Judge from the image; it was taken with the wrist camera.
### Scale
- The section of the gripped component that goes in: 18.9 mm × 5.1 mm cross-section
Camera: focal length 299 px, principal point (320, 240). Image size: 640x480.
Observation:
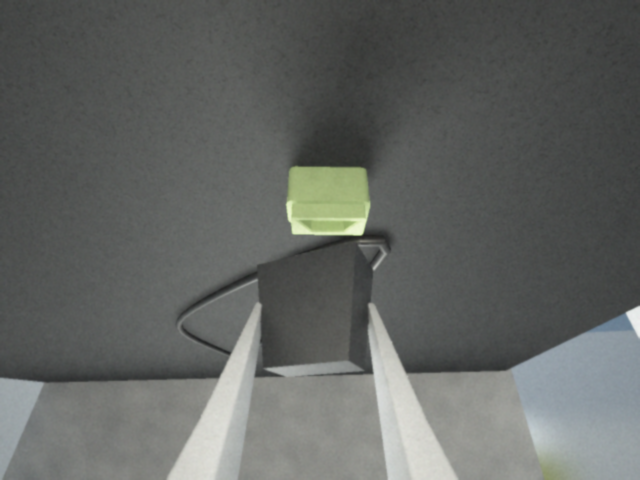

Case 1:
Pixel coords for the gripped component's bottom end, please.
(316, 254)
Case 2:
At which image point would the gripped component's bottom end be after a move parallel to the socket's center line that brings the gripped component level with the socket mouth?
(316, 227)
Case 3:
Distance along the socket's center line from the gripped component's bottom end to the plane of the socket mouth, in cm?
1.16 cm
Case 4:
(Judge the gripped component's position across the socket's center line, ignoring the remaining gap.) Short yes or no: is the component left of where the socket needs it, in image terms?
Yes
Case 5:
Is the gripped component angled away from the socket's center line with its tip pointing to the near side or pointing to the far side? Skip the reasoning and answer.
Far side
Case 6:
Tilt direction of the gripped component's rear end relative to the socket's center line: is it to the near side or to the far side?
Near side
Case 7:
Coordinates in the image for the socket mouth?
(328, 226)
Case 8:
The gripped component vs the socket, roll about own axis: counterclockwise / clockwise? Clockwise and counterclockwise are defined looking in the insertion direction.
Counterclockwise
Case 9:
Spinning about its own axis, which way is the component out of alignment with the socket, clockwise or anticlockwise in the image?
It's out anticlockwise.
